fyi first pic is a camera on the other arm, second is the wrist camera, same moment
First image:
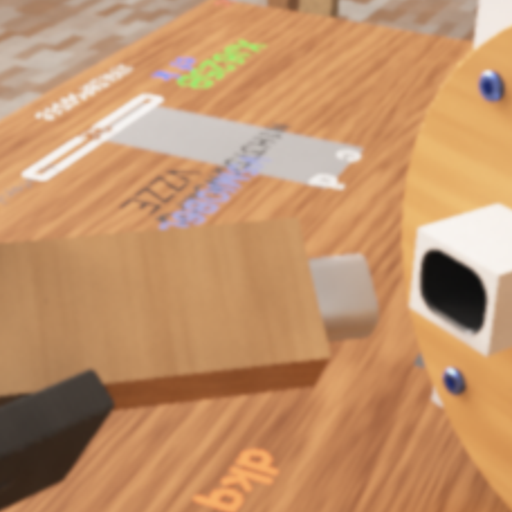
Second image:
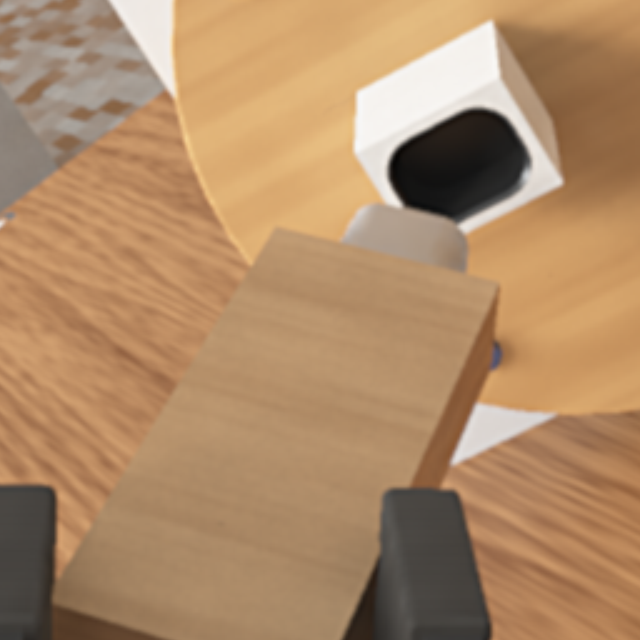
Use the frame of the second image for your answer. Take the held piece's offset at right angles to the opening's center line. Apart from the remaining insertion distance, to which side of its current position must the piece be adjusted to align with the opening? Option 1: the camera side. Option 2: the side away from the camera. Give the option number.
1
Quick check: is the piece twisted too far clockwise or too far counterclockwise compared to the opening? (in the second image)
clockwise
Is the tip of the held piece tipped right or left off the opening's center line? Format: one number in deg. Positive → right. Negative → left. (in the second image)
18.1
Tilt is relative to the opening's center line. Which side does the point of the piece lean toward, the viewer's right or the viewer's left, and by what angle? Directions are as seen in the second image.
The viewer's right, 18.1°
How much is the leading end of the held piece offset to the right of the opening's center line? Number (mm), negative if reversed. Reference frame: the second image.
-6
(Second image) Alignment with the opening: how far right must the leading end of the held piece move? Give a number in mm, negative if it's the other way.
6
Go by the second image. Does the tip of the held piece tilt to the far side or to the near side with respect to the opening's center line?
near side
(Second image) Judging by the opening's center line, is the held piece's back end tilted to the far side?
yes
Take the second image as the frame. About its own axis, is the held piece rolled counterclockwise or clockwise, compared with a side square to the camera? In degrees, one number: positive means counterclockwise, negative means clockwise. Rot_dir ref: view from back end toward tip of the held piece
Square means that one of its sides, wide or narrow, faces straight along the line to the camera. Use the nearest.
17.9
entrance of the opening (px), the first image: (452, 291)
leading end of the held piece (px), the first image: (365, 295)
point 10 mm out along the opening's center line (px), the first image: (407, 307)
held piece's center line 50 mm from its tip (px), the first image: (59, 327)
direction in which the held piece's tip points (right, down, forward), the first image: [0.96, -0.08, 0.25]
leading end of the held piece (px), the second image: (411, 242)
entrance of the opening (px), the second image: (459, 168)
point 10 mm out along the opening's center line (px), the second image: (461, 204)
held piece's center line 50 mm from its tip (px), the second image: (247, 560)
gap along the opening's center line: 13 mm
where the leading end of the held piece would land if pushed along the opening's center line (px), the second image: (411, 192)
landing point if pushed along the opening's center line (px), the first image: (426, 275)
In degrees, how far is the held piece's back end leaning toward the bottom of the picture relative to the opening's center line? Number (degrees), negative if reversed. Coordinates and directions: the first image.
-11.9
